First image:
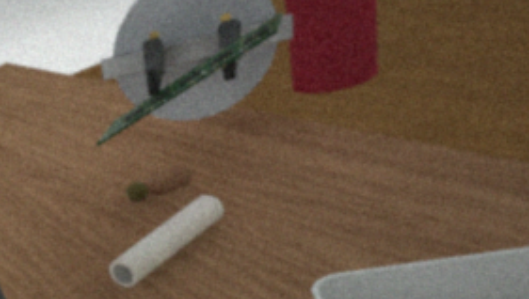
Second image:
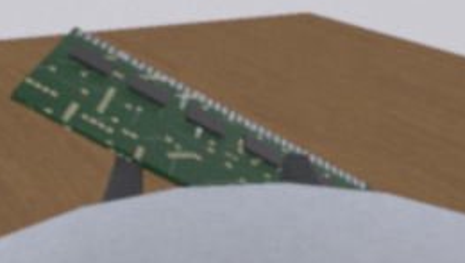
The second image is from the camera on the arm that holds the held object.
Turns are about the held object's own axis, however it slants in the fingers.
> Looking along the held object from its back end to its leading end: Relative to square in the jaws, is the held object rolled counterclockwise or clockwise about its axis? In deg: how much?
26 deg clockwise

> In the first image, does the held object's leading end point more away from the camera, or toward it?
Toward

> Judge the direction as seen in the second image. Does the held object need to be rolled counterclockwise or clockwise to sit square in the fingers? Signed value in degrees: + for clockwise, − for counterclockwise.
-26
